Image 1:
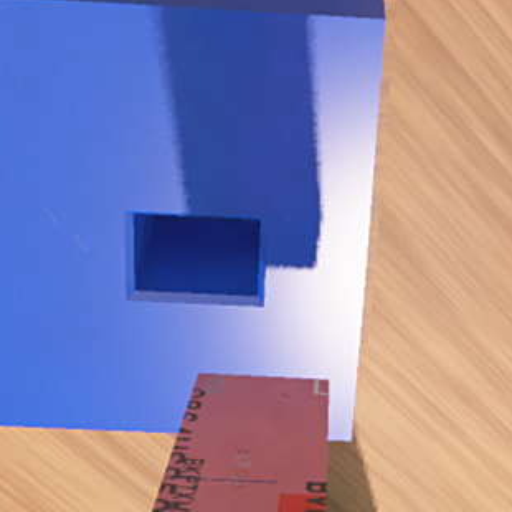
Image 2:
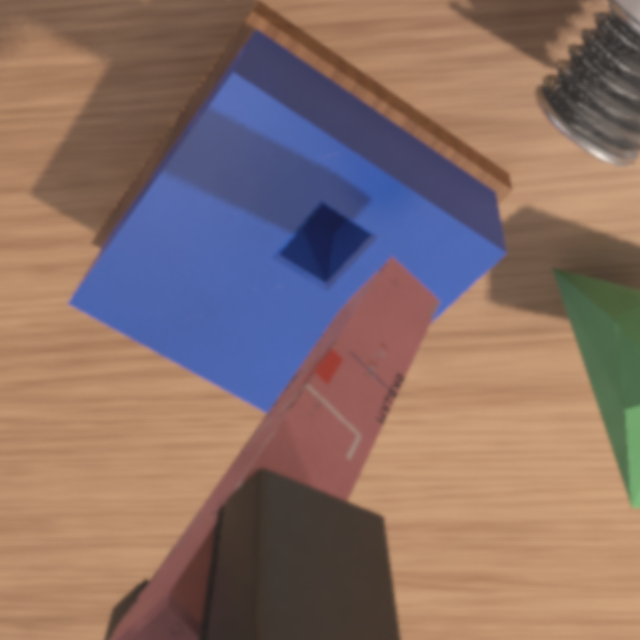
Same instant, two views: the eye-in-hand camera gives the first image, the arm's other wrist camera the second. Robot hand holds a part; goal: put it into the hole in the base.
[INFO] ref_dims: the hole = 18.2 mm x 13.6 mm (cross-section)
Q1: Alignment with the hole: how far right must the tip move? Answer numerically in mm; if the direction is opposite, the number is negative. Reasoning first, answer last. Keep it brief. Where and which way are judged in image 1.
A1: Tip at (261, 420), hole at (195, 259)
Gap along the axis ≈ 20.0 mm
Pushed straight in, it lands at (272, 324)
Its miss has a component of 85.5 px right
Scale that way ≈ 6.82 px/mm
Offset = 85.5 / 6.82 = 12.5 mm
So: -12.5
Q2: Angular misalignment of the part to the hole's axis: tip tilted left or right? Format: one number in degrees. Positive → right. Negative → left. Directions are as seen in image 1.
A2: 3
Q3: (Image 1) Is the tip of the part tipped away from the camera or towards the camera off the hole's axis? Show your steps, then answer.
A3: If it were straight, the part would be seen about 43° from end-on
It's seen about 24° from end-on
Its rear end leans 43 - 24 = 19° towards the camera, so its tip points away from the camera
So: Away
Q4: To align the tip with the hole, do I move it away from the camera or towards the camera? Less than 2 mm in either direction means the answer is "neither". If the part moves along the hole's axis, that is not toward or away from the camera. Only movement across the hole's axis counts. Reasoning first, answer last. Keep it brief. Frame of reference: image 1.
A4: Image 1: tip at (261, 420), hole at (195, 259)
Image 2: tip at (390, 303), hole at (324, 247)
Let g be the gap along the axis, d the offset away from image 1's camera, and s the offset to the right in image 1
s ≈ 12.5 mm
In image 1 it looks 18.9 mm out along the axis: 0.58 g + 0.81 d - 0.05 s = 18.9
In image 2 it looks 15.0 mm across the axis (right is positive): 0.84 d + 0.54 s = 15.0
Solving: g = 19.9 mm, d = 9.8 mm
So: Towards
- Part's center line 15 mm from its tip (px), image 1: (253, 472)
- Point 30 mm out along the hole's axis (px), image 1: (163, 404)
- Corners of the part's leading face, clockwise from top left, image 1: (203, 375), (324, 381), (319, 464), (199, 458)
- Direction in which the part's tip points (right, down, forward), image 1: [-0.04, -0.08, 1.00]
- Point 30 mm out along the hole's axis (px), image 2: (306, 347)
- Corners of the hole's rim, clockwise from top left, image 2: (322, 206), (371, 237), (325, 286), (277, 257)
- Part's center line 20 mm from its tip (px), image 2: (356, 361)
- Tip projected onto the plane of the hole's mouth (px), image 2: (393, 240)
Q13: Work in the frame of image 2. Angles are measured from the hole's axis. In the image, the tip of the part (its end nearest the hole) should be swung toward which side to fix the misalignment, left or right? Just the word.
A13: left
